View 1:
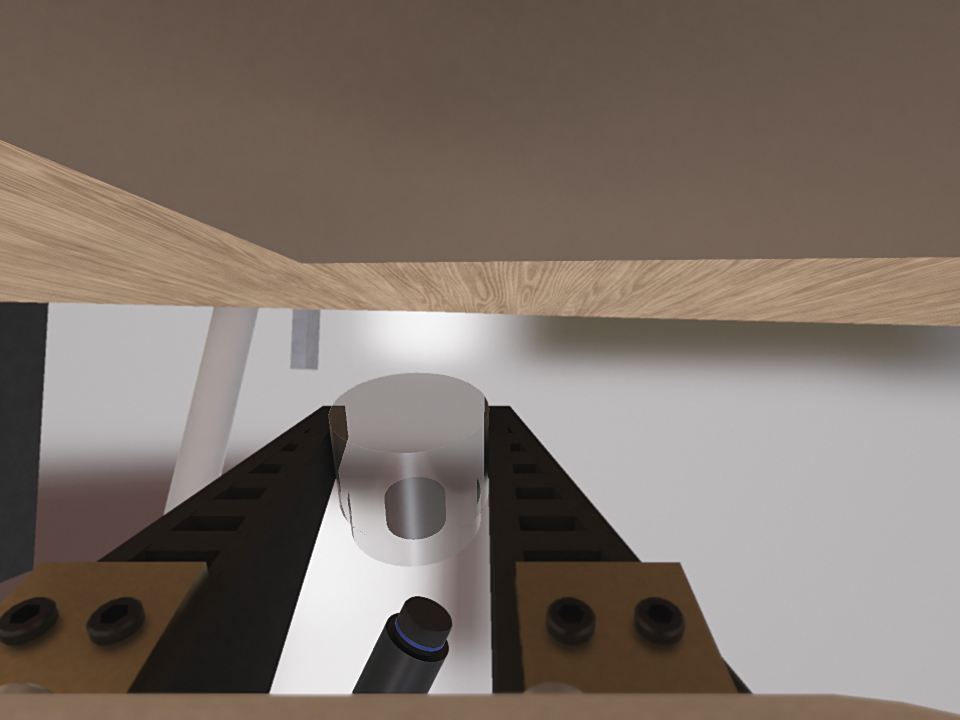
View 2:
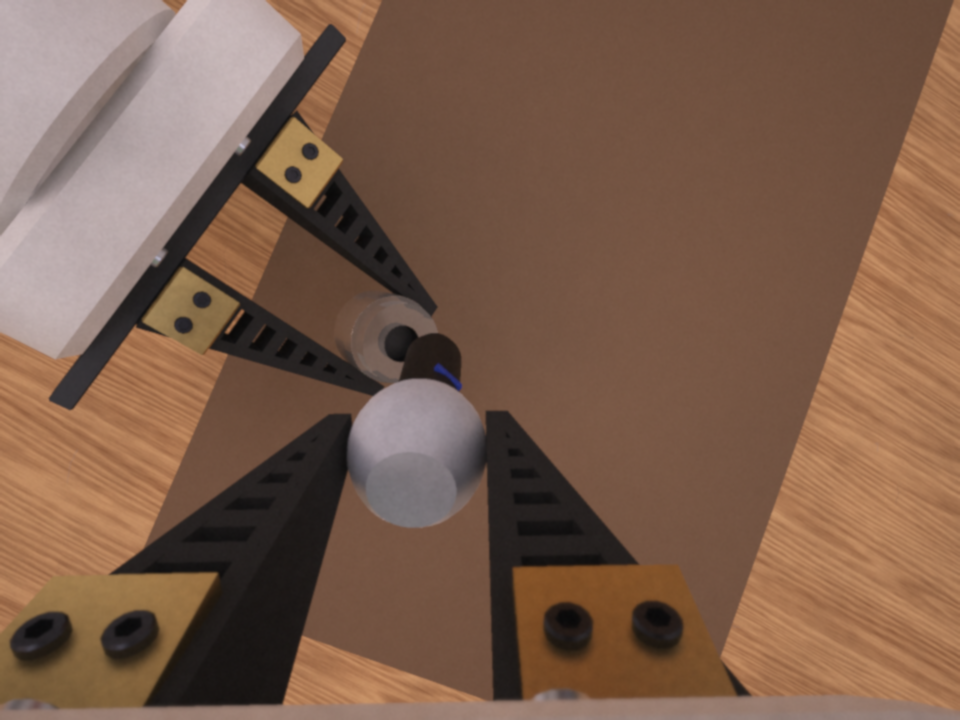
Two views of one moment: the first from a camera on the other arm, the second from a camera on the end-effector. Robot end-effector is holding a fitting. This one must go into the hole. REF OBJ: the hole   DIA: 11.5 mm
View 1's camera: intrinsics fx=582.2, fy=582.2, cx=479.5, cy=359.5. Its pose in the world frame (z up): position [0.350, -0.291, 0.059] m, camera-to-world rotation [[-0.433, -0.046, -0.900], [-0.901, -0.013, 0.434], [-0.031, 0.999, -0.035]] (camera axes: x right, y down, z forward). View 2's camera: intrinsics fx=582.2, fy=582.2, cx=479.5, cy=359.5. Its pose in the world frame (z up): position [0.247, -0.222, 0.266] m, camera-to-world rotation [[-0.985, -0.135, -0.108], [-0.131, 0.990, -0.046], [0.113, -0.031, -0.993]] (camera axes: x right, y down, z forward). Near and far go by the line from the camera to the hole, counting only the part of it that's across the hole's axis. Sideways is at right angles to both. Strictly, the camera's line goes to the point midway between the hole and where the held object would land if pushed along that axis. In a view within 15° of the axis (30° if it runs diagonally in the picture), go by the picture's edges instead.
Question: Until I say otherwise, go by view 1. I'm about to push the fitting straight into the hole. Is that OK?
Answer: No. Swing the fitting's tail end 27.5° to the right and 14.2° further from the camera, pivoting on its leading end. Move the fitting 1 mm to the left and 2 mm further from the camera. Then guide it straight in.
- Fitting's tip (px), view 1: (429,613)
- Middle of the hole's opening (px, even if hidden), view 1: (416,518)
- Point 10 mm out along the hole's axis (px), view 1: (418,558)
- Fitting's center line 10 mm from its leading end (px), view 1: (409,653)
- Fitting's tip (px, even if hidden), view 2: (435,351)
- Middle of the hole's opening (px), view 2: (402,343)
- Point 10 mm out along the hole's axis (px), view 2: (415,350)
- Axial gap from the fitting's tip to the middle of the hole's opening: 24 mm
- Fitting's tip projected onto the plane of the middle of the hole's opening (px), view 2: (401,336)
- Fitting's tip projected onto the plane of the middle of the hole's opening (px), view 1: (424,523)
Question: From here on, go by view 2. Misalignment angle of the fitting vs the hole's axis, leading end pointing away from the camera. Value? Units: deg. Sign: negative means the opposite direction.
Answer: +22.0
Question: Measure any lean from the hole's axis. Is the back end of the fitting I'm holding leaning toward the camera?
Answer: Yes.
